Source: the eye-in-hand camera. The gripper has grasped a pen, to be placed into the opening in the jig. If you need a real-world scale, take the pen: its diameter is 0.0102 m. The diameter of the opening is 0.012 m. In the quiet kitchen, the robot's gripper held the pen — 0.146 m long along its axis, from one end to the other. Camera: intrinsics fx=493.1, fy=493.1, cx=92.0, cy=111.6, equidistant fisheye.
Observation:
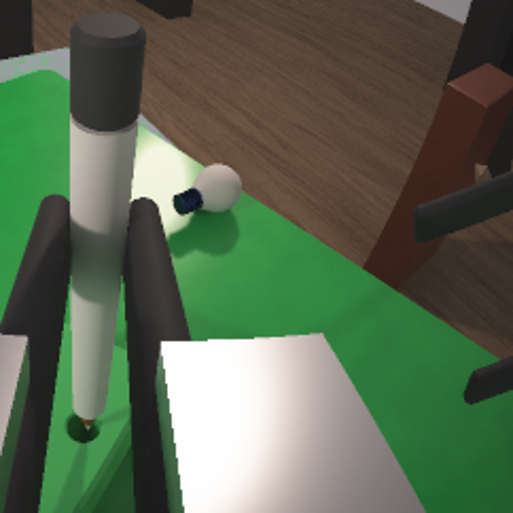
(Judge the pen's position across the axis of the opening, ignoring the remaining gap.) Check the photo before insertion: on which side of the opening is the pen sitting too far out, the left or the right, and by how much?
The right, 1.6 mm
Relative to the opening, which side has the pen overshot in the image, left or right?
Right
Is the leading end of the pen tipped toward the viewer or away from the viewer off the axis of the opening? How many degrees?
Away, 2°
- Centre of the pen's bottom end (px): [88, 427]
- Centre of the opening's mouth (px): [83, 426]
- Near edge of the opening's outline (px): [82, 442]
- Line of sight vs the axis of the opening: 21°
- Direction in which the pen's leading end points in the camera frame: [-0.03, 0.83, 0.56]
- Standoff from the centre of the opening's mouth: 0.2 mm
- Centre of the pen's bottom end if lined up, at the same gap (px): [83, 426]
